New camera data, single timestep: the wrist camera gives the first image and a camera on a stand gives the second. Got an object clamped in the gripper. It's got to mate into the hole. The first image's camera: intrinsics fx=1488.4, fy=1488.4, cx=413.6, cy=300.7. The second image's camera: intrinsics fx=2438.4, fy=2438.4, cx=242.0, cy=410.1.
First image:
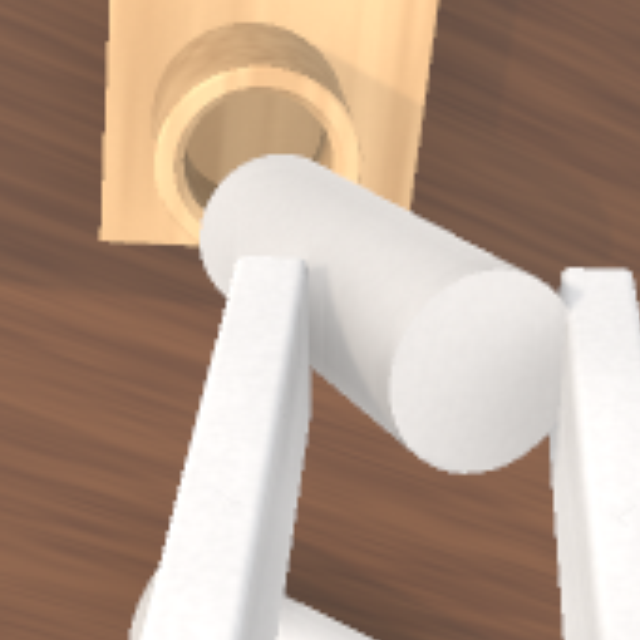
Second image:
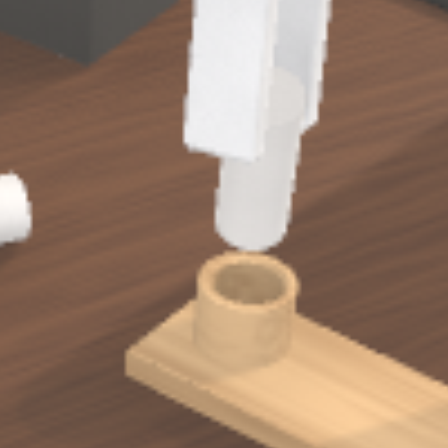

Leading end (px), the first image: [276, 233]
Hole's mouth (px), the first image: [259, 167]
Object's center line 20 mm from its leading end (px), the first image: [358, 287]
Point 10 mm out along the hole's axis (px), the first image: [266, 203]
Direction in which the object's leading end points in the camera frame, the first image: [-0.44, -0.28, 0.85]
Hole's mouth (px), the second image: [248, 280]
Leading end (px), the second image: [251, 221]
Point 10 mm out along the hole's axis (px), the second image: [252, 244]
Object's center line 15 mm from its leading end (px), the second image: [256, 179]
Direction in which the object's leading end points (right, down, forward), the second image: [-0.08, 0.53, 0.84]
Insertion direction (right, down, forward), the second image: [-0.09, 0.78, 0.62]
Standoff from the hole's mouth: 16.3 mm
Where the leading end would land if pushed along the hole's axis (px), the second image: [244, 280]
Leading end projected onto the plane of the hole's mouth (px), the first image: [264, 172]

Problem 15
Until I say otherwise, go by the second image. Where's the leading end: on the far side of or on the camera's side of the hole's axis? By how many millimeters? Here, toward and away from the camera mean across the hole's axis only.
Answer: 0.2 mm to the camera's side

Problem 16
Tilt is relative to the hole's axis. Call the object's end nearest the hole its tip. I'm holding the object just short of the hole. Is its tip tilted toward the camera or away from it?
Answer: Away from the camera.

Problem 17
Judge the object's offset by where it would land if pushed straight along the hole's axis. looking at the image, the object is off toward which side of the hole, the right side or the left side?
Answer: the left side

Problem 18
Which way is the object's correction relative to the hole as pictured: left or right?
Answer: Right
